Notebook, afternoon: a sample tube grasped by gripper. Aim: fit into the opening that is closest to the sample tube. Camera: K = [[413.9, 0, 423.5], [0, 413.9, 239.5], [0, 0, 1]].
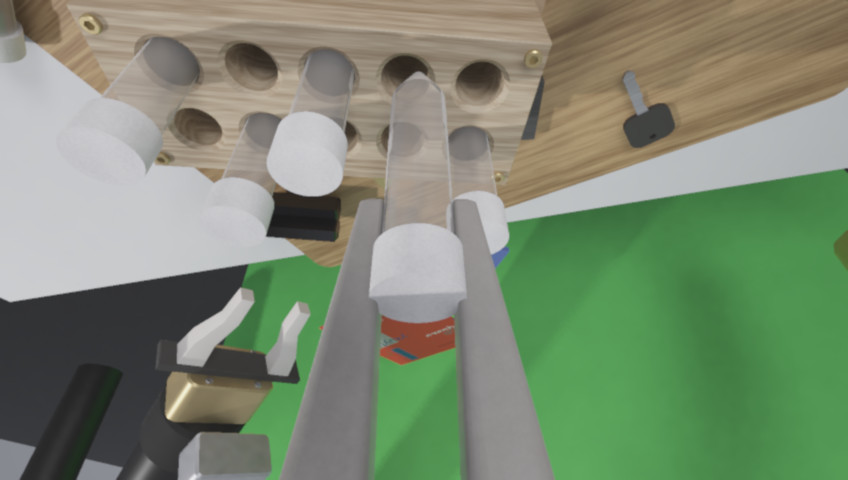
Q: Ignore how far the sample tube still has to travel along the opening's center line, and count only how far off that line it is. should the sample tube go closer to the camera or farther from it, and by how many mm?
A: farther from the camera, 5 mm

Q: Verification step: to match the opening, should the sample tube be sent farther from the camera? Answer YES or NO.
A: YES

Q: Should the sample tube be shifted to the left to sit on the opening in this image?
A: Yes
